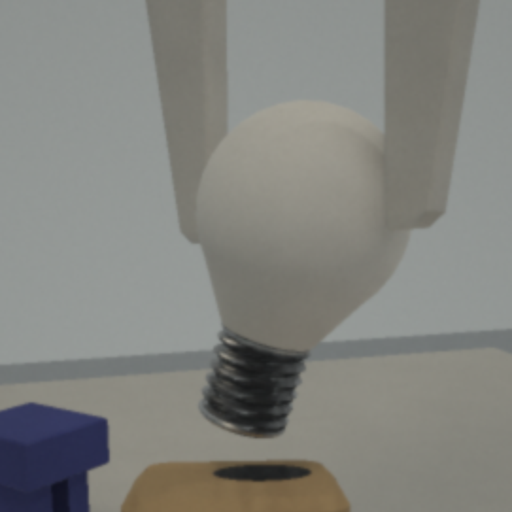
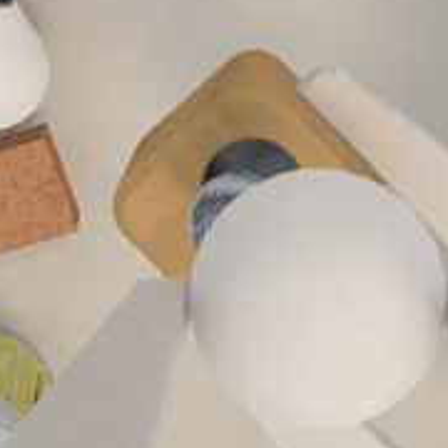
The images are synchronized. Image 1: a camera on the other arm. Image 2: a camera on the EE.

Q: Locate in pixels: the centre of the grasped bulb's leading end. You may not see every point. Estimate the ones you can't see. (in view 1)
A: (241, 419)
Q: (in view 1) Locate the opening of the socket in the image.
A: (262, 472)
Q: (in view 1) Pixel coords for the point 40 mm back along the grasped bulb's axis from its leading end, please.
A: (322, 152)
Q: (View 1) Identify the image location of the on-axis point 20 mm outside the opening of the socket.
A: (260, 338)
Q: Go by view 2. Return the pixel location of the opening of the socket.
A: (253, 187)
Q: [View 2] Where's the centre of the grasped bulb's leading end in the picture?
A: (233, 218)
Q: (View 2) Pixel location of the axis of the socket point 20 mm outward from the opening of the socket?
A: (246, 235)
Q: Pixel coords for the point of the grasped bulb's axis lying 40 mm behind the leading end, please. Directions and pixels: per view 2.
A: (346, 323)
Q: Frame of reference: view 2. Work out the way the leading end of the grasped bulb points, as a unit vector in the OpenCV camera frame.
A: [-0.31, -0.22, 0.92]
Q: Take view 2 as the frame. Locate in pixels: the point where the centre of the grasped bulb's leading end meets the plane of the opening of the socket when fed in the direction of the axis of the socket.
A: (236, 199)
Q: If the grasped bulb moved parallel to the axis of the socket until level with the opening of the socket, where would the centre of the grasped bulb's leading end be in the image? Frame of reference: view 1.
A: (241, 472)
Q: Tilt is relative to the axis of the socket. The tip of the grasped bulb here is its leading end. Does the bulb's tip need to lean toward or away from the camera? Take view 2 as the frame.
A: It needs to lean toward the camera.
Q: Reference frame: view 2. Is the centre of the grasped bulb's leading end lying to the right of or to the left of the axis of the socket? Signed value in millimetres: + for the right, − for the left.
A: -2.1
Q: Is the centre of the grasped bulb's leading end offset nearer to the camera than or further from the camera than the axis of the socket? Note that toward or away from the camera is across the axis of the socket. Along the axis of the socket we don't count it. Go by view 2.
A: Further
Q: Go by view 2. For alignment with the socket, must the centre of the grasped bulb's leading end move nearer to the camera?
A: Yes
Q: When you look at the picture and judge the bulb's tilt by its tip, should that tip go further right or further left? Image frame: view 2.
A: The tip should go further right.
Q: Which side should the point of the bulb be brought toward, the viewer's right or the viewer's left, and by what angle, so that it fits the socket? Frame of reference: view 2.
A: The viewer's right, 21°
